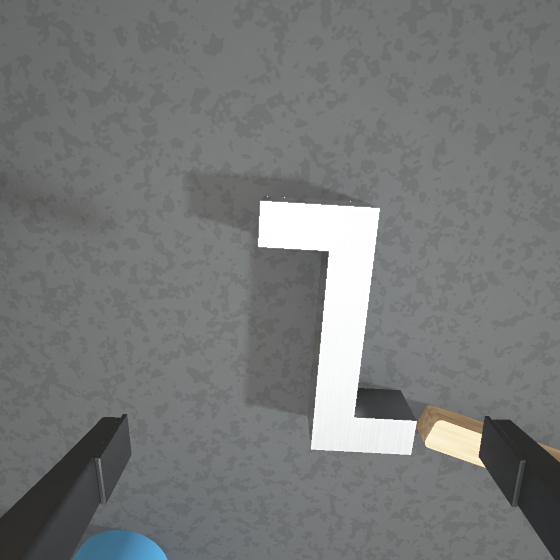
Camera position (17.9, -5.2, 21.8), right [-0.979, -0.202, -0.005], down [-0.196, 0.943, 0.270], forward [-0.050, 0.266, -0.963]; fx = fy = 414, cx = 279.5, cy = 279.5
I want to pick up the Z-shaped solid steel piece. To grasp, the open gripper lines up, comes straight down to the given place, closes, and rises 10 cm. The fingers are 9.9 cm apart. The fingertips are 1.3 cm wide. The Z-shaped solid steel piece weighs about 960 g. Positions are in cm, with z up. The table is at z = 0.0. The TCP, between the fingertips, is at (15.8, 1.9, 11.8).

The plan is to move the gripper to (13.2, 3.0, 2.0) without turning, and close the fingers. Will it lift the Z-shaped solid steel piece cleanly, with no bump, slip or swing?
Yes

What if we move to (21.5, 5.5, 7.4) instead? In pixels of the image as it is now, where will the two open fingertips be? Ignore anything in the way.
(16, 416) and (262, 417)

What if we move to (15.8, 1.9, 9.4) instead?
(154, 390) and (448, 391)

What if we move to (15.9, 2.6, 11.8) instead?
(122, 455) and (467, 457)

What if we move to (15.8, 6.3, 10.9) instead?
(125, 531) and (424, 533)

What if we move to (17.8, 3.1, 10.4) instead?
(78, 426) and (388, 428)

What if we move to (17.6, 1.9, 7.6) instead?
(119, 356) and (382, 357)
